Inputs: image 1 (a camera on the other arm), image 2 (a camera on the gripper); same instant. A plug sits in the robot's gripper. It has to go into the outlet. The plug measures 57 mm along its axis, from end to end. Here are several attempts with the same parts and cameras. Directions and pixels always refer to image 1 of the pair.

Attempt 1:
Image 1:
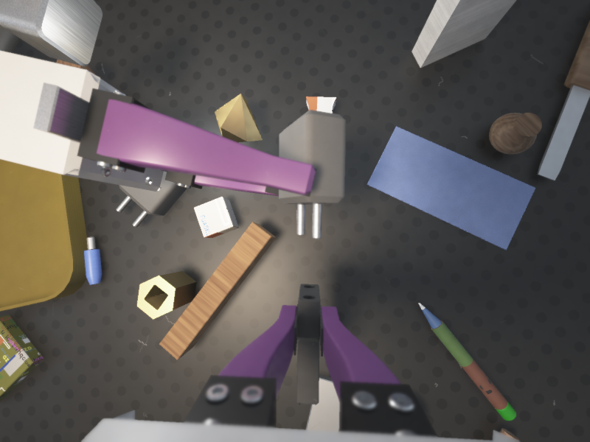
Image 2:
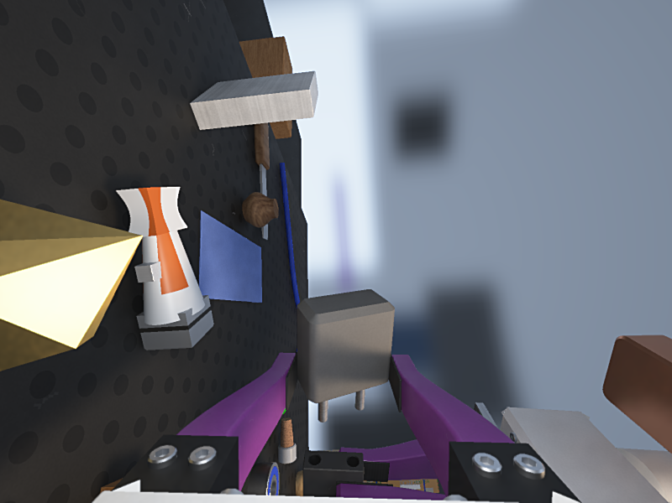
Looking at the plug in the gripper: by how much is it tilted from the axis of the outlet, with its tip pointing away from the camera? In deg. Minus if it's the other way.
0
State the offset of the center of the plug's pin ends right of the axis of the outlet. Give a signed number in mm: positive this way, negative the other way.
-1
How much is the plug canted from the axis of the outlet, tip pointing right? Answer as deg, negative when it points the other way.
0
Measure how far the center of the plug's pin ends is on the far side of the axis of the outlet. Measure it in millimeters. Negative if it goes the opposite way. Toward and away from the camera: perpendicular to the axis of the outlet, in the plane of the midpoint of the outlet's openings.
-3
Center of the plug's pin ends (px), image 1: (308, 236)
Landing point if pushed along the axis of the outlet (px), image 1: (307, 292)
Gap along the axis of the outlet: 29 mm

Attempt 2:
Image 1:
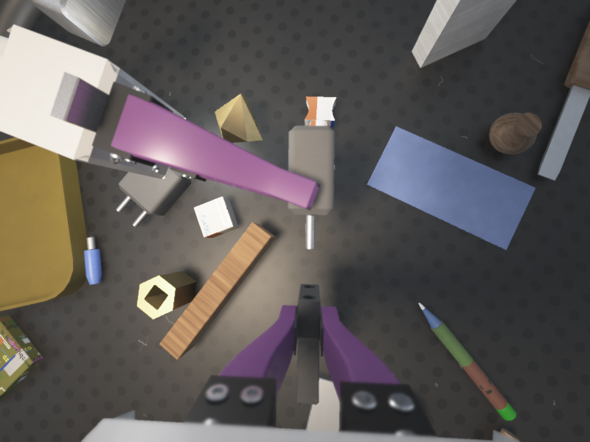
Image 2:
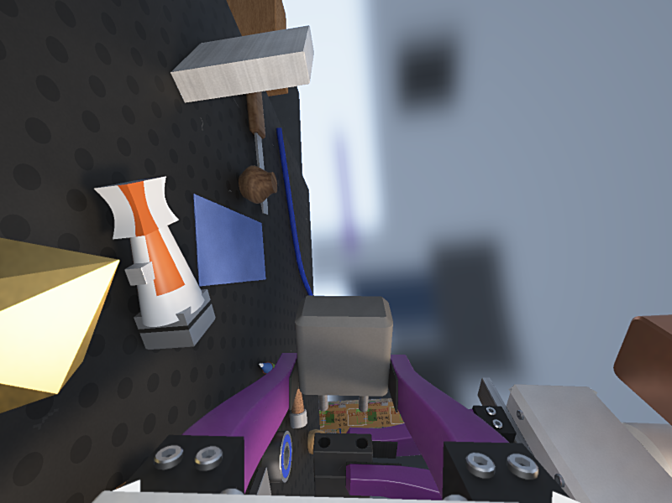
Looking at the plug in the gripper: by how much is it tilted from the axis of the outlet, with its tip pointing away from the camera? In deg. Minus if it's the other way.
0
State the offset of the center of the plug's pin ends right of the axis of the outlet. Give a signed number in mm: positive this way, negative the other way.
0
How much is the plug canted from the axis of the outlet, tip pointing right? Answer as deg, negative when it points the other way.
0
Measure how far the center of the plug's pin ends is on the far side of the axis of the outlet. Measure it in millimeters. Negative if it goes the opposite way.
0
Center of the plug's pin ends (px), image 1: (310, 247)
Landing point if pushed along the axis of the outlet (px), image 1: (309, 291)
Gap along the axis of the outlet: 23 mm

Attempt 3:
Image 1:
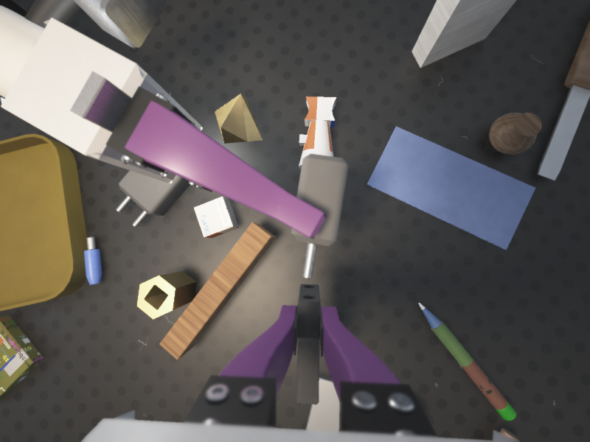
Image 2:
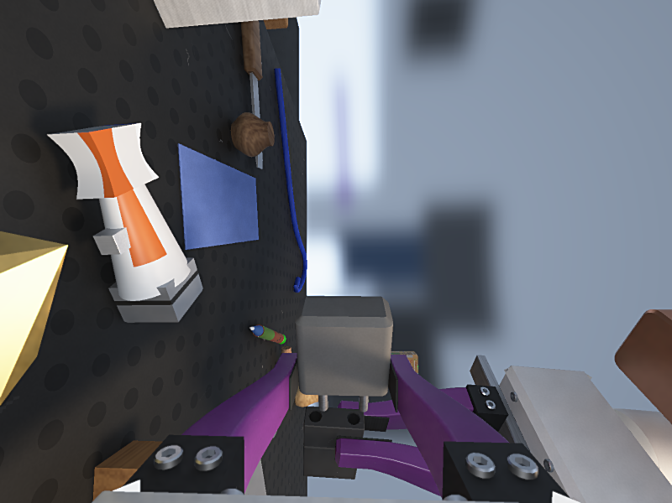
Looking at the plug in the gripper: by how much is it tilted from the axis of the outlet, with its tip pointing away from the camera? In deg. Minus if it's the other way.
-4
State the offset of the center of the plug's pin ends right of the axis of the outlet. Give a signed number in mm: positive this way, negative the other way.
-1
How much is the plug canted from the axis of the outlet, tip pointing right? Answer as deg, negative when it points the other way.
-8
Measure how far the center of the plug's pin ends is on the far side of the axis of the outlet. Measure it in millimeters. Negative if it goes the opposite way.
-4
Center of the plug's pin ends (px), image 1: (307, 274)
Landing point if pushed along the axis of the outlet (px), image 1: (306, 293)
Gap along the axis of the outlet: 9 mm

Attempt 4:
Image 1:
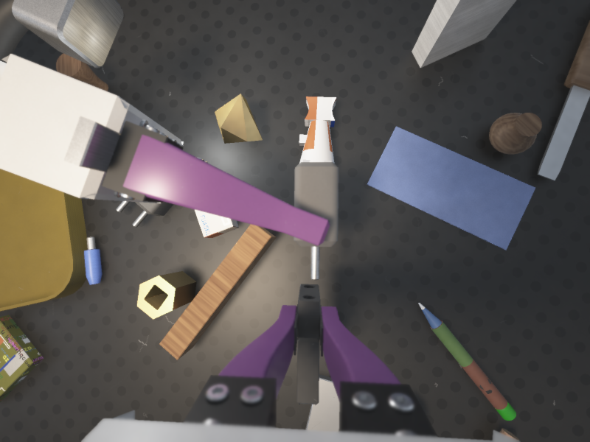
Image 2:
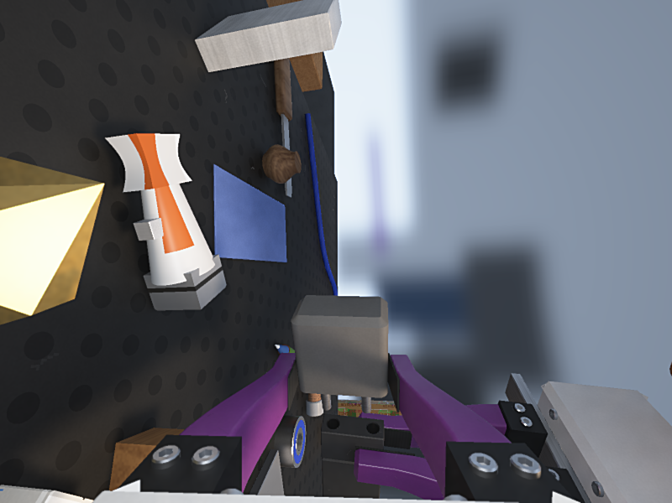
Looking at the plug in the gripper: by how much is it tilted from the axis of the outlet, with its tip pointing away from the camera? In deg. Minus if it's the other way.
-3
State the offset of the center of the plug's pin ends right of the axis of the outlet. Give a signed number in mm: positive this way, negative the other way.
3
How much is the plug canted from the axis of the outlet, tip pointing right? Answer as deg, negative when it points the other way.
0
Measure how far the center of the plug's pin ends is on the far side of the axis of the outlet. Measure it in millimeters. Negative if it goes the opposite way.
3
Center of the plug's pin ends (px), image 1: (314, 276)
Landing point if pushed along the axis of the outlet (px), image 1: (314, 289)
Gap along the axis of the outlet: 7 mm

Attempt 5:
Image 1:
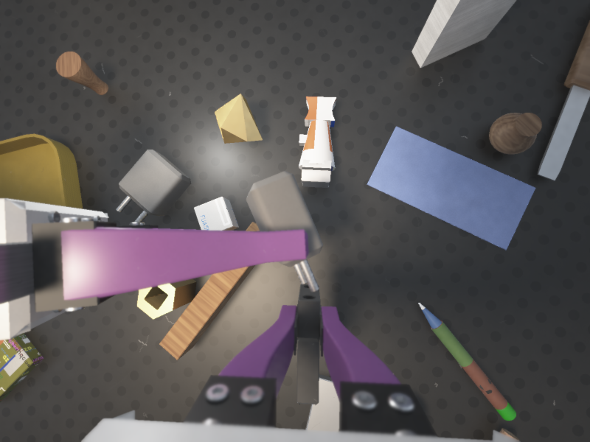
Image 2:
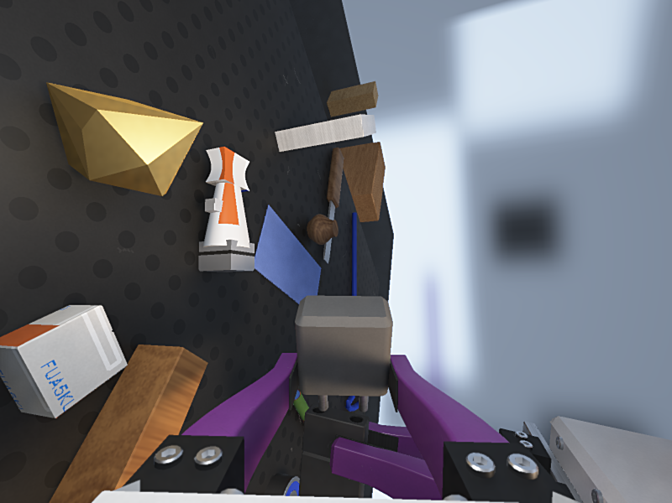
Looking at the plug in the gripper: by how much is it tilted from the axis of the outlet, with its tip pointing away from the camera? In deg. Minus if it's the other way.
3
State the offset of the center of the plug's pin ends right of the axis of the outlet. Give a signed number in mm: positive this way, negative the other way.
0
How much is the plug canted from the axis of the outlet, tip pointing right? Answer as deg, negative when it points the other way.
24
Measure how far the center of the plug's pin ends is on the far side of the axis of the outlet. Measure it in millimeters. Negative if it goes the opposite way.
-3
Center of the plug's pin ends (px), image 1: (309, 286)
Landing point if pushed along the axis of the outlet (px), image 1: (309, 292)
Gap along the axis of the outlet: 3 mm
